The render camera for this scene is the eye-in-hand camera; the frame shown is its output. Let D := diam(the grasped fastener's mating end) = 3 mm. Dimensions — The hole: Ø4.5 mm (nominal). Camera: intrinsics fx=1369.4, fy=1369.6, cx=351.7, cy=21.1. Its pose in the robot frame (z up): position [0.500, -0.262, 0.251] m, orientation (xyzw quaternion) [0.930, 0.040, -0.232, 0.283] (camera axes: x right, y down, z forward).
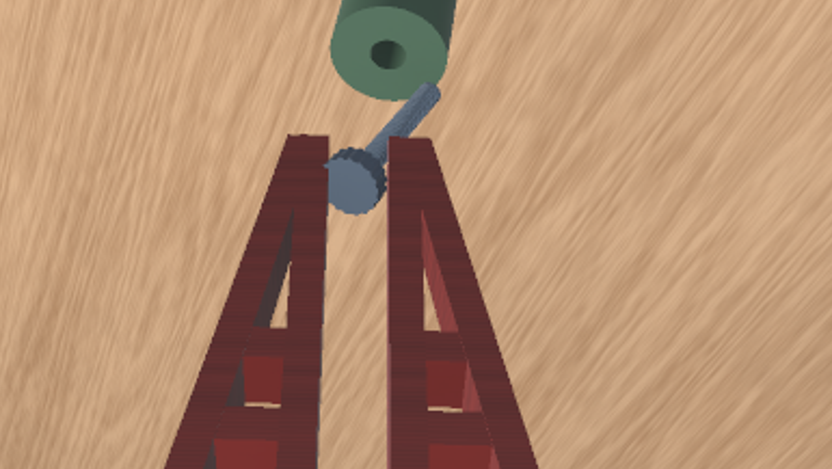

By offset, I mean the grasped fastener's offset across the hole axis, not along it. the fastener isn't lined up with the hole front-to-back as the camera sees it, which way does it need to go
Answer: forward, toward the camera
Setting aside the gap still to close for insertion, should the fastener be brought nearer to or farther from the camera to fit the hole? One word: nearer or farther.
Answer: nearer
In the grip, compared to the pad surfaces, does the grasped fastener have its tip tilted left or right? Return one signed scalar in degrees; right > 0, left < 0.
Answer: 23.7
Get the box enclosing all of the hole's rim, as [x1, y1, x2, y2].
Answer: [370, 40, 406, 69]
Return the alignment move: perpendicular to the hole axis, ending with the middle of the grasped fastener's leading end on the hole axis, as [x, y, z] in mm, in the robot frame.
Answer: [-4.8, 5.1, 1.8]
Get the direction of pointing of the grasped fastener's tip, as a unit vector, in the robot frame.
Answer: [-0.05, -0.16, -0.99]
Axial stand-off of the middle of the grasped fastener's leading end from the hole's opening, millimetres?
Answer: 0.6 mm
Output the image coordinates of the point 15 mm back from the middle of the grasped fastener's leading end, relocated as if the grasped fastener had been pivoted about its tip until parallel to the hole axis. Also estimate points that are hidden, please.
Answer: x=416, y=173
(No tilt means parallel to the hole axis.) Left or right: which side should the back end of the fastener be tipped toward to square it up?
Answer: Right
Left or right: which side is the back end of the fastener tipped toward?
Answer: Left
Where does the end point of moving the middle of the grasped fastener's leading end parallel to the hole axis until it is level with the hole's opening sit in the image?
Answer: x=430, y=89
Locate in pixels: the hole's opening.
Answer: x=388, y=55
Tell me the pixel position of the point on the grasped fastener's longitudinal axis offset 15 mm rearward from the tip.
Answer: x=382, y=147
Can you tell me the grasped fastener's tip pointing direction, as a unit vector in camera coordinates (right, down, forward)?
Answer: [0.41, -0.38, 0.83]
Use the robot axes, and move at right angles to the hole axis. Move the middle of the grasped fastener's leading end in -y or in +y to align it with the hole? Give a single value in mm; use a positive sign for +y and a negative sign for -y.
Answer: 5.1
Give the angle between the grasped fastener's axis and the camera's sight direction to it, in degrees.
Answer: 34.1
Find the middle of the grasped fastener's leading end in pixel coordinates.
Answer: x=430, y=92
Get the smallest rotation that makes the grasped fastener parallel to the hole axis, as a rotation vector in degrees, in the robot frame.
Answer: [11, 15, -3]
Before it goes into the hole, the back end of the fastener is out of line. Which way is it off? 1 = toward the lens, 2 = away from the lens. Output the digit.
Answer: 1
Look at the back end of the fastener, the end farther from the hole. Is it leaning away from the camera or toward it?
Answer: Toward it
